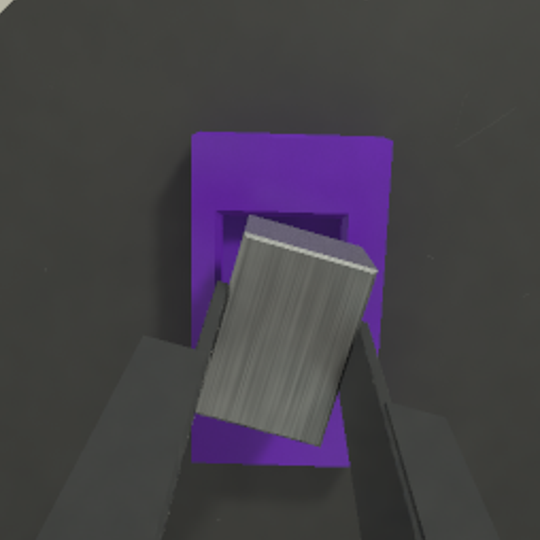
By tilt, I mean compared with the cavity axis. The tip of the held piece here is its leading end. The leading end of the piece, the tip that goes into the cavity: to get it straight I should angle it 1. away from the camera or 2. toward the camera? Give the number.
2
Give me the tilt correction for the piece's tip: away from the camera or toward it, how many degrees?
Toward the camera, 3°
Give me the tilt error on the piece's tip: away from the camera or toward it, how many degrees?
Away from the camera, 3°
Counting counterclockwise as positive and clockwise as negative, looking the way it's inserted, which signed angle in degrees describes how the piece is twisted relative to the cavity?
-15°
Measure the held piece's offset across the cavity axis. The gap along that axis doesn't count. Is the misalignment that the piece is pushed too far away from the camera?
No
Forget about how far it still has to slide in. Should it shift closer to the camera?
No
